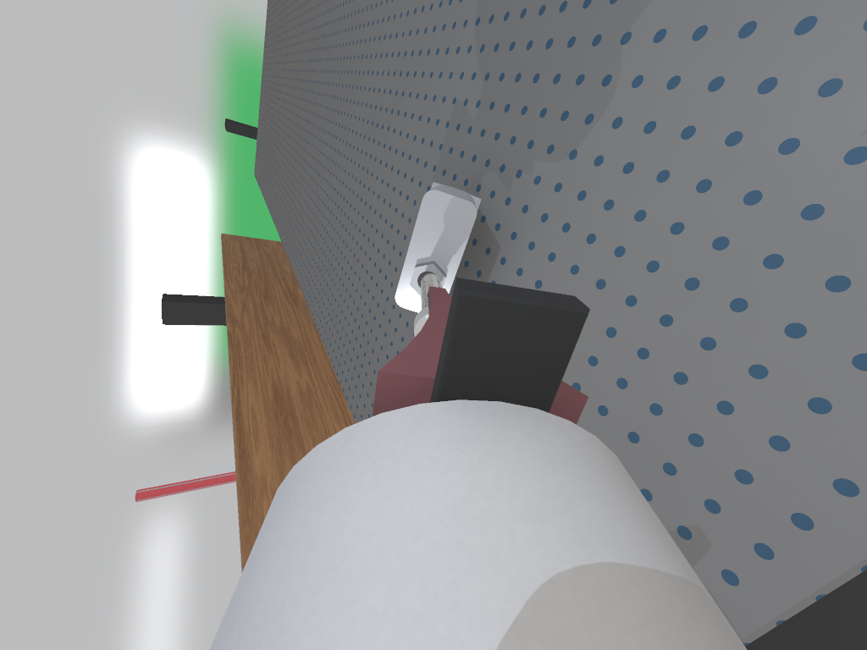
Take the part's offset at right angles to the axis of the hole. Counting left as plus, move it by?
1.9 mm

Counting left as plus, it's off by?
-1.9 mm

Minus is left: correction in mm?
-1.9 mm
